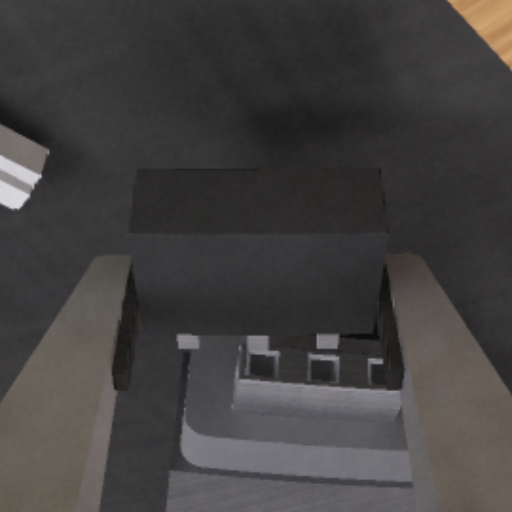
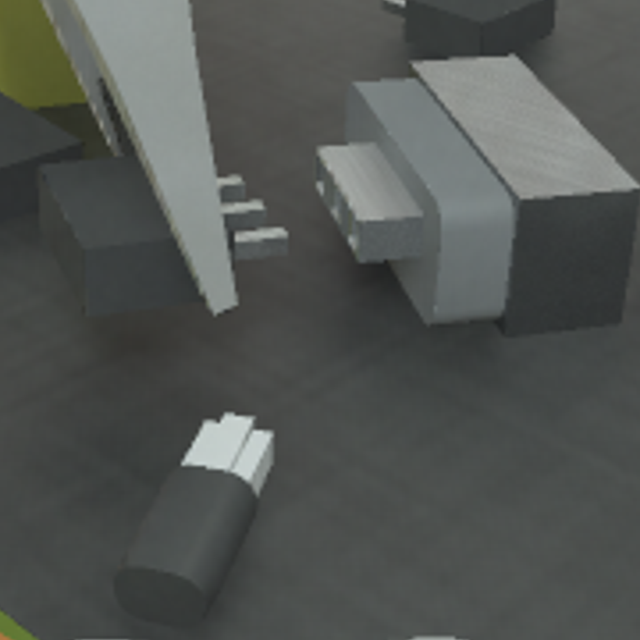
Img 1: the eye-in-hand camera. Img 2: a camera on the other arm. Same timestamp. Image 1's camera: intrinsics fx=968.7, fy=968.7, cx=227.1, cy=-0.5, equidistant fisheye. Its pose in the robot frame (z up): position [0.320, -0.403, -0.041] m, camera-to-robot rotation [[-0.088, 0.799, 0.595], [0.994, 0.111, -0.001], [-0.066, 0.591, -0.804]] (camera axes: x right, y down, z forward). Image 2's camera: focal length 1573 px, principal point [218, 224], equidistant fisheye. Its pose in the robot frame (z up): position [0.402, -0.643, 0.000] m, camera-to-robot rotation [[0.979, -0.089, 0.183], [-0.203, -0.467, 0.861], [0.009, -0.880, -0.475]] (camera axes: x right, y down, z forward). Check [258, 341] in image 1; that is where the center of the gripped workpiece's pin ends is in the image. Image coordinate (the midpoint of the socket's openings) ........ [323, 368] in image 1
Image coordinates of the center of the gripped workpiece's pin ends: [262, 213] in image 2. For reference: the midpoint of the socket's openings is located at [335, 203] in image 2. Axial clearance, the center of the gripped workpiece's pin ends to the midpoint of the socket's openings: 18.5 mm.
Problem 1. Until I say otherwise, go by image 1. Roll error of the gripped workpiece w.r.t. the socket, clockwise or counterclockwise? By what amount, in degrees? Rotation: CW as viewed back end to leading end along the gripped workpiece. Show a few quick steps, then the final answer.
Across its leading end, its midline runs from [179, 340] to [336, 340]
Matched to the socket, that would run from [179, 337] to [337, 343]
So it's rolled about 3° counterclockwise
=> 3° counterclockwise
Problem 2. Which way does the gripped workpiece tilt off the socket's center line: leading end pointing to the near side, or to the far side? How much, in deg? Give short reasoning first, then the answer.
If it were straight, the gripped workpiece would be seen about 34° from end-on
It's seen about 32° from end-on
Its back end leans 34 - 32 = 2° to the near side, so its leading end points to the far side
=> 2° to the far side
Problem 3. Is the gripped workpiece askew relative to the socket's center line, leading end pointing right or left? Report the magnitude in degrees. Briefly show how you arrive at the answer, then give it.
Leading end at [258, 341]
30 mm back along its center line: [258, 237]
If it were straight, that would be at [280, 234]
The difference has a component of 20.4 px left
At about 6.57 px/mm, that's 20.4 / 6.57 = 3.1 mm
Its back end leans asin(3.1 / 30) = 6° that way, so its leading end points right
=> 6° right
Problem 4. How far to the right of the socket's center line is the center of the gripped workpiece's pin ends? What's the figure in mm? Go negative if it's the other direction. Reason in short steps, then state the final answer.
Leading end at [258, 341], socket at [323, 368]
Gap along the axis ≈ 18.5 mm
Pushed straight in, it lands at [247, 392]
Its miss has a component of 67.6 px left
Scale that way ≈ 5.19 px/mm
Offset = 67.6 / 5.19 = 13.0 mm
=> -13.0
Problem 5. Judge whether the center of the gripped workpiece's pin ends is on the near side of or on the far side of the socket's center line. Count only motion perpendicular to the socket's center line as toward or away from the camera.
near side
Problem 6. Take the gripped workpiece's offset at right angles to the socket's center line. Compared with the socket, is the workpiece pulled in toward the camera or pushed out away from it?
Pulled in
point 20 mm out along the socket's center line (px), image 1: [341, 310]
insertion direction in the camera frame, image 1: [-0.09, 0.80, 0.60]
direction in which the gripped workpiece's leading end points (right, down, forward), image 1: [0.02, 0.79, 0.61]
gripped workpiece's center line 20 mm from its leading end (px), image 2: [159, 225]
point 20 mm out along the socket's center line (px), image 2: [237, 211]
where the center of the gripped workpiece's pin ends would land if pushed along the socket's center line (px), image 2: [358, 204]
